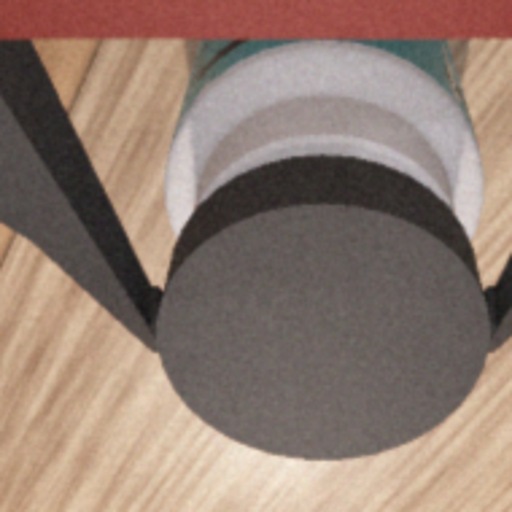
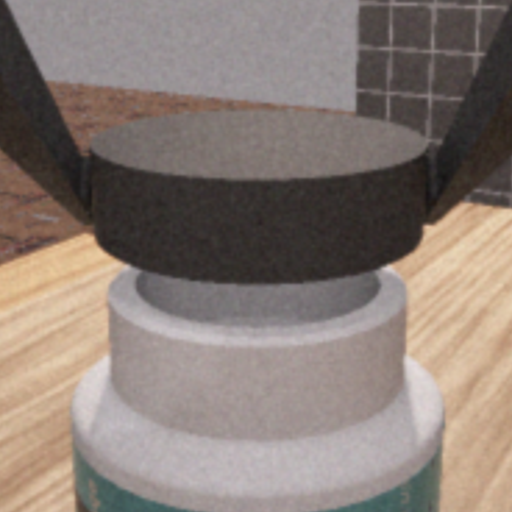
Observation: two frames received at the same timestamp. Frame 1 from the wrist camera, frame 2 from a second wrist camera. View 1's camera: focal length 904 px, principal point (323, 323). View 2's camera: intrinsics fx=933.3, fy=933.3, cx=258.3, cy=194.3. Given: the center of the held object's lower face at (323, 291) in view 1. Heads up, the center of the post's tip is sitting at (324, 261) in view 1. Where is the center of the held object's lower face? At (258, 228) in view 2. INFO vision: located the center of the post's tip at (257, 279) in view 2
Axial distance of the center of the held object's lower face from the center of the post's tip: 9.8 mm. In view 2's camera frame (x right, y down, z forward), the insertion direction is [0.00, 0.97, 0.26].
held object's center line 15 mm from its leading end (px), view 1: (323, 341)
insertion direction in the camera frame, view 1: [0.00, -0.63, 0.78]
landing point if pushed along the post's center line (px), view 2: (258, 278)
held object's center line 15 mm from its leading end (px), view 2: (258, 147)
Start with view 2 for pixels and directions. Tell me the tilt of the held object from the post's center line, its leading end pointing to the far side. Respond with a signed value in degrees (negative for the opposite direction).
0
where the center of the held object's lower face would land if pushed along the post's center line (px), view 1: (323, 262)
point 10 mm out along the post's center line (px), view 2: (257, 227)
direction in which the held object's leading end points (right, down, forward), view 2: [0.00, 0.97, 0.26]
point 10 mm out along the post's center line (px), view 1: (324, 291)
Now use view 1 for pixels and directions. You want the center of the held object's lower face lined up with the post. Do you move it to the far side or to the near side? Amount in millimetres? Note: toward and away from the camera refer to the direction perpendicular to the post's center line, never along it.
0 mm
